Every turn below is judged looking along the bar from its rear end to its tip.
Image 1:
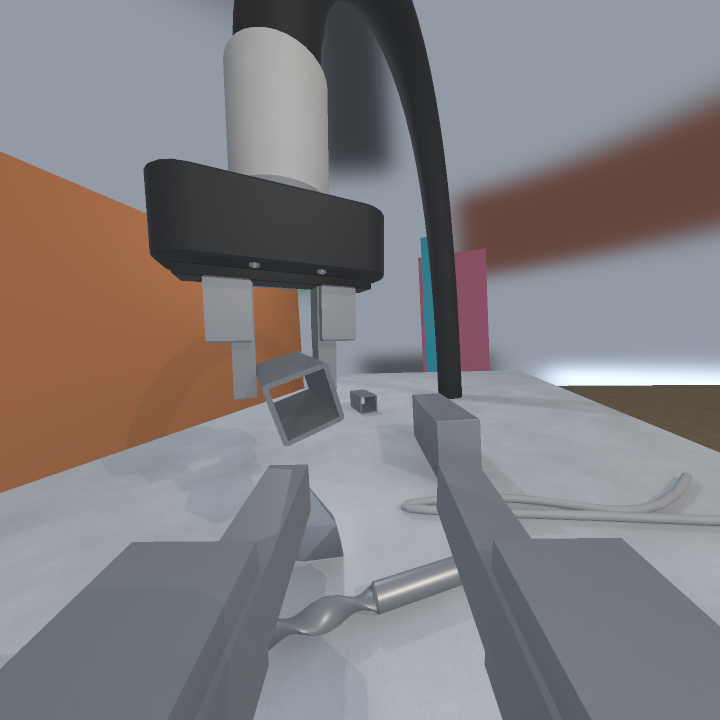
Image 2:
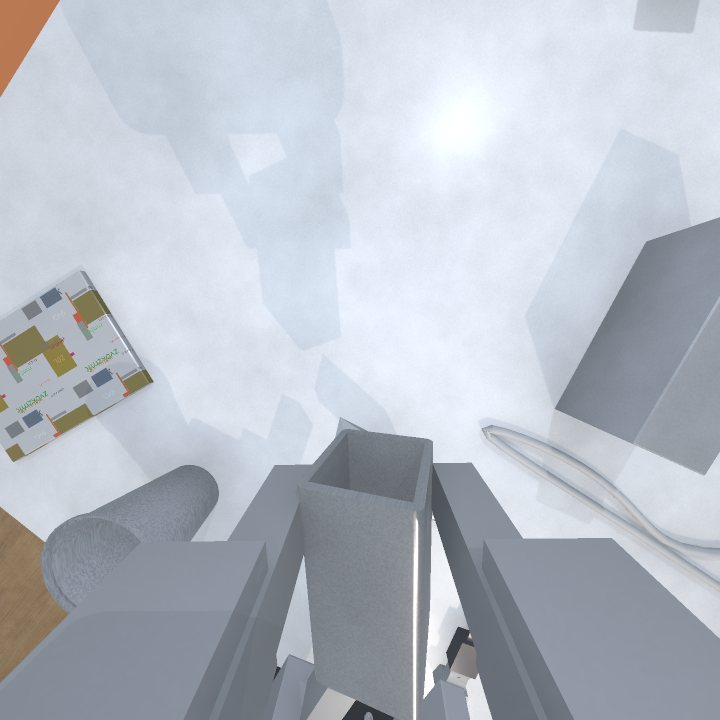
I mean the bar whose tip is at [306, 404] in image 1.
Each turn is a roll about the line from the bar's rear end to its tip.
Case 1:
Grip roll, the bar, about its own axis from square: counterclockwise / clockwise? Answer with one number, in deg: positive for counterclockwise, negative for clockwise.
-17
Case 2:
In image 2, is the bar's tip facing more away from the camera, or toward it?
away
